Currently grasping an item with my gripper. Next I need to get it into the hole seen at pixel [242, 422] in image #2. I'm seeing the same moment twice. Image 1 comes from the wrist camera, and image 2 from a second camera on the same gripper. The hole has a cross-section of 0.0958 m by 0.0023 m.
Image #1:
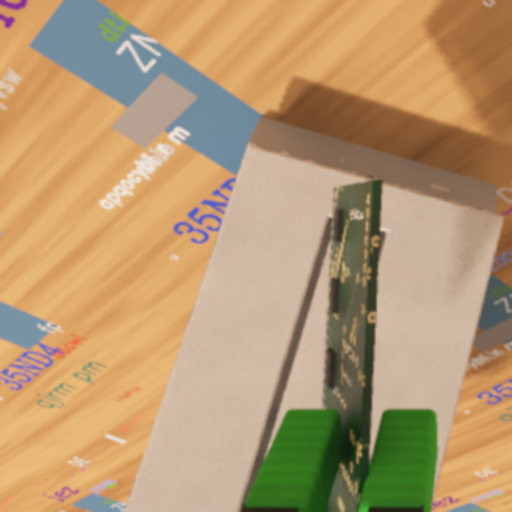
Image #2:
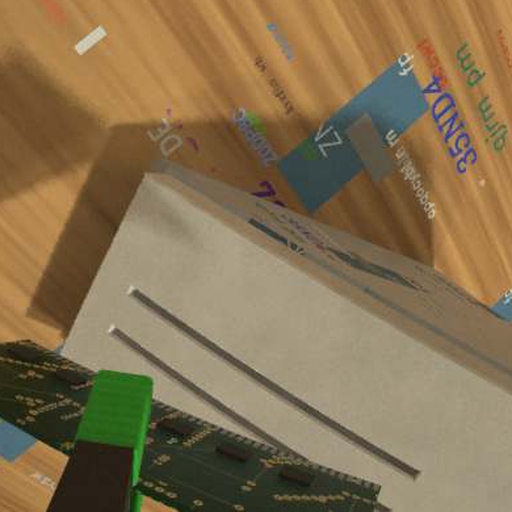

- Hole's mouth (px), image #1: [277, 401]
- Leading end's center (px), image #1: [325, 409]
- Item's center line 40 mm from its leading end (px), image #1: [360, 482]
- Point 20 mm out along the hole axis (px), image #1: [274, 424]
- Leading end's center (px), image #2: [186, 415]
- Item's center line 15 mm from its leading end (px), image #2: [158, 430]
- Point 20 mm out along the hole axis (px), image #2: [214, 446]
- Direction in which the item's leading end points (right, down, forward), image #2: [0.30, 0.16, 0.94]
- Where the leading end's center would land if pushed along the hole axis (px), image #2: [233, 383]
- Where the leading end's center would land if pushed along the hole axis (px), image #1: [321, 376]
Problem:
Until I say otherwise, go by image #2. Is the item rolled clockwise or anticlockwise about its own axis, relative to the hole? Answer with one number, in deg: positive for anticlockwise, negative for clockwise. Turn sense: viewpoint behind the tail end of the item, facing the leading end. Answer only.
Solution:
14
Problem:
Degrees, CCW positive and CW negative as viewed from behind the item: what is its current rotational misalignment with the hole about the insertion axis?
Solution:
14°
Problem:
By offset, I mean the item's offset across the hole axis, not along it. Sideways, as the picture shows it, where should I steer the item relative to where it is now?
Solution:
Further right
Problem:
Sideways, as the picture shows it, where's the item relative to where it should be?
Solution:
Too far left
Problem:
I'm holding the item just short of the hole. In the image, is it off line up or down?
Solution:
up
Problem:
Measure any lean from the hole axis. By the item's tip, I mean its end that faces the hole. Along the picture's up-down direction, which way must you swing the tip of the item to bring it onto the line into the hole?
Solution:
Upward
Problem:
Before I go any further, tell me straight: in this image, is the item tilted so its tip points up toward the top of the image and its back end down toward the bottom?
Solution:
No
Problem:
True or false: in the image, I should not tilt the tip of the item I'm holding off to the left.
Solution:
True
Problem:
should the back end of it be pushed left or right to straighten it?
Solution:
left
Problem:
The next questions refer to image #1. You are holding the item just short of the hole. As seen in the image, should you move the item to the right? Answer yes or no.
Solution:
No
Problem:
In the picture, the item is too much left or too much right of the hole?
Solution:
Too much right
